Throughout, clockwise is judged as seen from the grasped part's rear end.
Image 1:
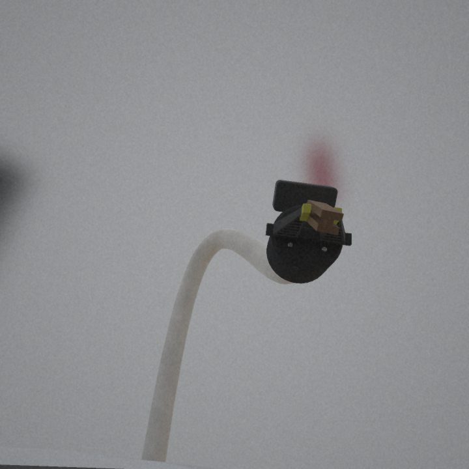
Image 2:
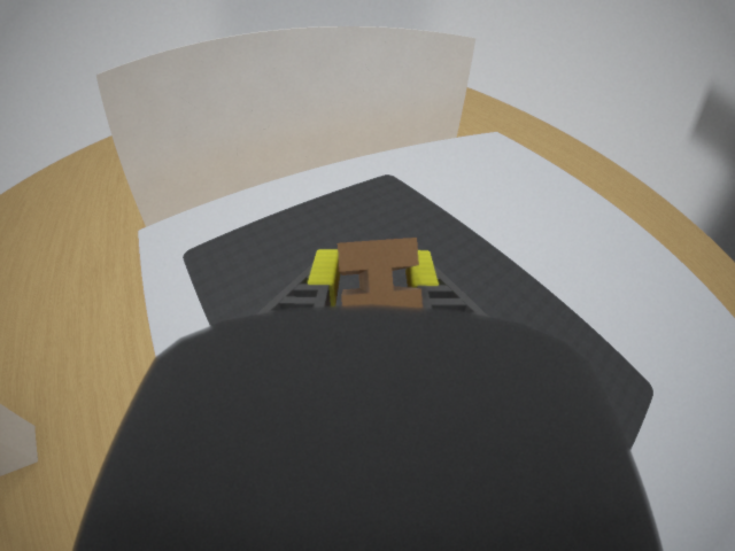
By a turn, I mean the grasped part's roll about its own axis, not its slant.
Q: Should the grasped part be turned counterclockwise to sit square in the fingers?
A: No
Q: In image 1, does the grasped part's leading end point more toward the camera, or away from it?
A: Toward
